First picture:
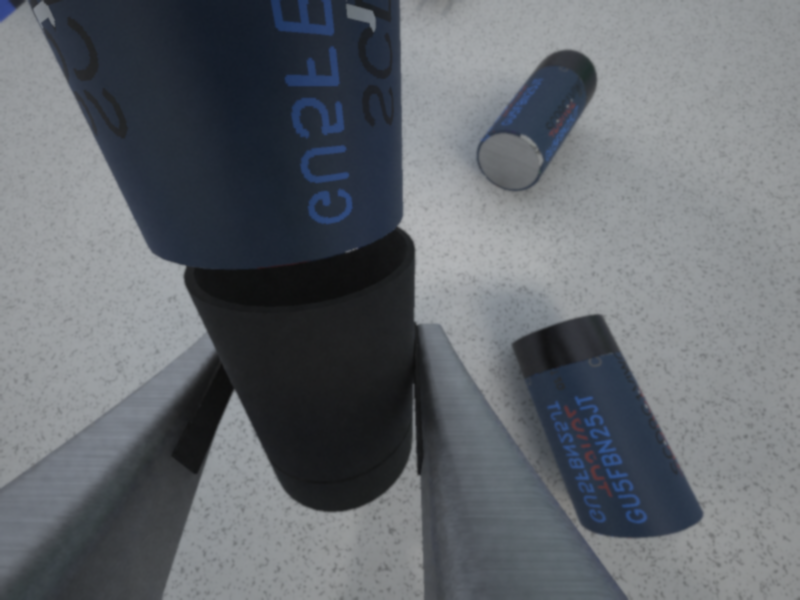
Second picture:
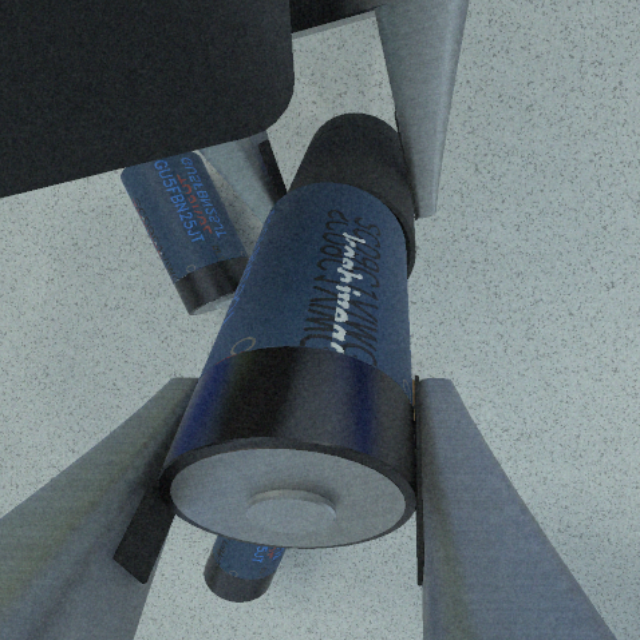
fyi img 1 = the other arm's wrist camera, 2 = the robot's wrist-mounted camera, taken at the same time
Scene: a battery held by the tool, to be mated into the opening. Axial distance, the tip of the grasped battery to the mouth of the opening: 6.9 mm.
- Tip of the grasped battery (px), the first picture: (287, 219)
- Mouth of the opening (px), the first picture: (307, 249)
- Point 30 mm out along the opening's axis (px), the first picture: (258, 5)
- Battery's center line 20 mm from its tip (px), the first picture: (247, 35)
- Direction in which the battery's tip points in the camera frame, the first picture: [0.02, 0.84, 0.54]
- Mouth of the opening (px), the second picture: (344, 253)
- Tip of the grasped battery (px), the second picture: (335, 249)
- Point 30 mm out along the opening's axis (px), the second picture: (330, 332)
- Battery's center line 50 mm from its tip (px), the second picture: (304, 434)
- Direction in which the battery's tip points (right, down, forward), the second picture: [-0.02, -0.71, 0.70]
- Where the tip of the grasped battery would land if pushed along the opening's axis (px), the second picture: (338, 235)
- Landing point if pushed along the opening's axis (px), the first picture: (297, 263)

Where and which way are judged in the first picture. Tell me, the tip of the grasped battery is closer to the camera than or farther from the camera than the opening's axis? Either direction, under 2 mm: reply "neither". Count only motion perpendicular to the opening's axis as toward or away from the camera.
Closer

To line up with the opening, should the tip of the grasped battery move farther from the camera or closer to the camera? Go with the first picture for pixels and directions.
Farther

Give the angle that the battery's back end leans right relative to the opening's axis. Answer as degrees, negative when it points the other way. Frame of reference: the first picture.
0

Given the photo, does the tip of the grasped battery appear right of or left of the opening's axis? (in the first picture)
Left

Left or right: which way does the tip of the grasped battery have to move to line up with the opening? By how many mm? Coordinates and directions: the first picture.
Right, 1.9 mm

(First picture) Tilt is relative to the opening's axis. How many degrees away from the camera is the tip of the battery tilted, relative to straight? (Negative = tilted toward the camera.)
-2°

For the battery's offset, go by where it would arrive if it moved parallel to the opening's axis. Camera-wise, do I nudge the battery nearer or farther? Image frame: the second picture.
farther

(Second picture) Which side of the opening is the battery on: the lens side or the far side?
the lens side
